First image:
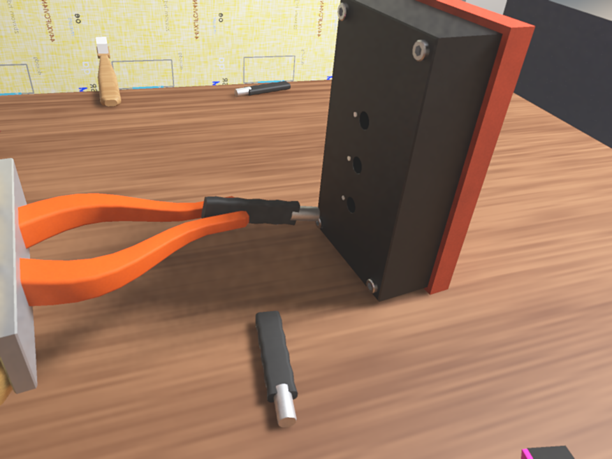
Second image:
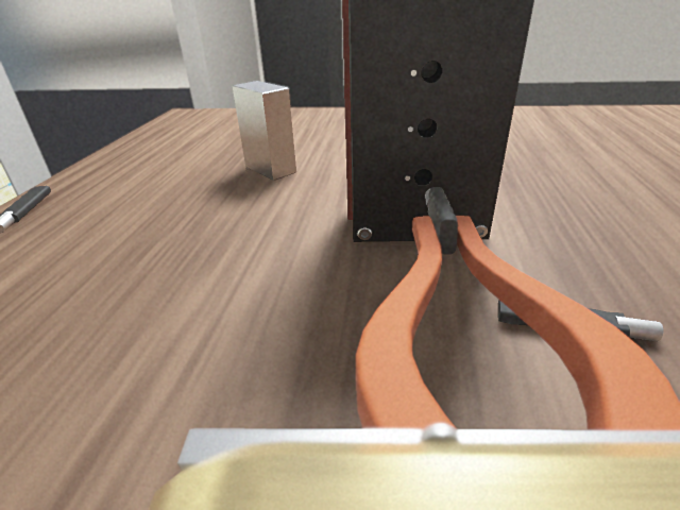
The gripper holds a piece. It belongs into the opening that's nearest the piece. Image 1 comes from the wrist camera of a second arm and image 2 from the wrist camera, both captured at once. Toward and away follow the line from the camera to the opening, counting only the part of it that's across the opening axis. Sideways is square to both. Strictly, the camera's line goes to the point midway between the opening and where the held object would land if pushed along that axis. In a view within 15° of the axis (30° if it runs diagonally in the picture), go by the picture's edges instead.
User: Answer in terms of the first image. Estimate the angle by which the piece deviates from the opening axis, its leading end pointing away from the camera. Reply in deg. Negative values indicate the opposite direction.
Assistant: 3
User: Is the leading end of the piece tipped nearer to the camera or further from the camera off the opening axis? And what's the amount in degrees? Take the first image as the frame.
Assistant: further, 3°
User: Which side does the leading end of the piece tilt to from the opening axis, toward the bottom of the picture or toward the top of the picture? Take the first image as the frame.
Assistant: down
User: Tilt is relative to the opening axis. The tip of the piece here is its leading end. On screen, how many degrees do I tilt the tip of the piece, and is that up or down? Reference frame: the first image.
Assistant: 13°, up
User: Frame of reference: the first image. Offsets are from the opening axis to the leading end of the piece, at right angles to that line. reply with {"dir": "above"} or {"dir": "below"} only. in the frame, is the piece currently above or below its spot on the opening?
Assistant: {"dir": "below"}
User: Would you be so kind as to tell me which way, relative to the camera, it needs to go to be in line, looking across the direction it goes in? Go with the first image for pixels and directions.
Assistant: Away from the camera
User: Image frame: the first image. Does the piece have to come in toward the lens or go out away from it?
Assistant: out
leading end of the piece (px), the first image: (316, 214)
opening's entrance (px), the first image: (350, 205)
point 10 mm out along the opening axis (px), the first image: (331, 209)
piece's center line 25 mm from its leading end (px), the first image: (263, 211)
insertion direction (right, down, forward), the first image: [0.90, -0.20, 0.39]
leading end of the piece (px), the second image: (433, 195)
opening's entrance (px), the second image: (423, 177)
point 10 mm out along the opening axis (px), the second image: (426, 187)
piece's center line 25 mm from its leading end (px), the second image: (439, 212)
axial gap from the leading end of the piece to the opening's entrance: 18.4 mm
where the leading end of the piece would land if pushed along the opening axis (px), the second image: (426, 177)
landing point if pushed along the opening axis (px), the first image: (352, 206)
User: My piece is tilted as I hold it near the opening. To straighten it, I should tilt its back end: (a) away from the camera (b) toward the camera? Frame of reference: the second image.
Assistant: a
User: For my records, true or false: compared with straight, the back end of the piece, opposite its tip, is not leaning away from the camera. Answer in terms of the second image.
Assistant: True
